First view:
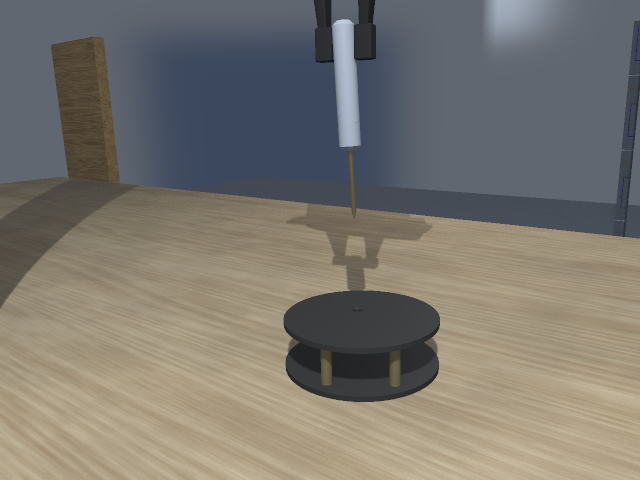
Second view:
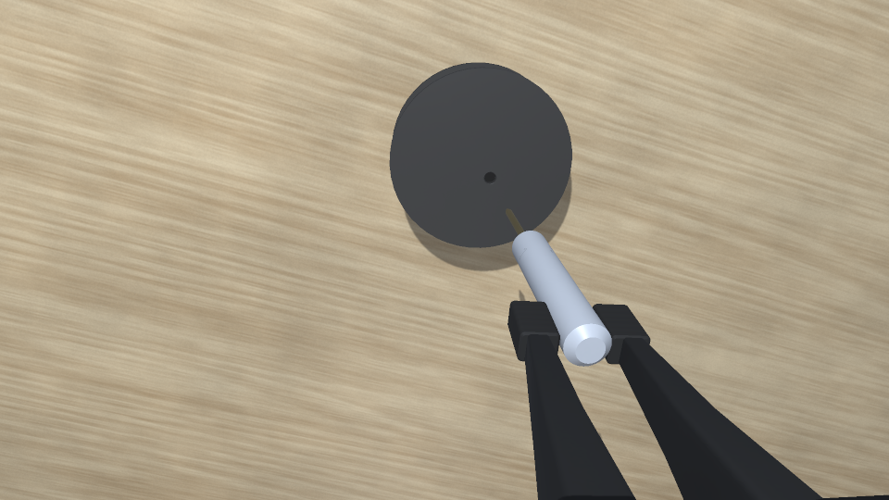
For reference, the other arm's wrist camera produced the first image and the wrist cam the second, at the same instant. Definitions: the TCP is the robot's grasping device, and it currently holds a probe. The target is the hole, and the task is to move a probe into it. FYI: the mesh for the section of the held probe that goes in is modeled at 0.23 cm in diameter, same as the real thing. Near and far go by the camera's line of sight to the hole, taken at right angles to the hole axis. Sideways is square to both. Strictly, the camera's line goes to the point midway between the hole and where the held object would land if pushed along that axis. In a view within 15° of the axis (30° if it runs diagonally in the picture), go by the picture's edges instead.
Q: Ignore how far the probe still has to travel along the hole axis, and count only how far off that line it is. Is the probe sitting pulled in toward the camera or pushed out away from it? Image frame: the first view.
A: Pulled in toward the camera, 2.2 mm.
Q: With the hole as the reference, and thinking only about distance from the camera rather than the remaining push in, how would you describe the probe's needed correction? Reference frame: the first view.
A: Further from the camera
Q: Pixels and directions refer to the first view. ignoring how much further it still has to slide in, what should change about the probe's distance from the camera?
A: make it farther
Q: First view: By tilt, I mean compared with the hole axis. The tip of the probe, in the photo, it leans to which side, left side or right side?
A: right
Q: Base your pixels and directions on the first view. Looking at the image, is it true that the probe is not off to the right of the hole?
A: Yes
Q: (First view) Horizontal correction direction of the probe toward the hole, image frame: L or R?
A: R
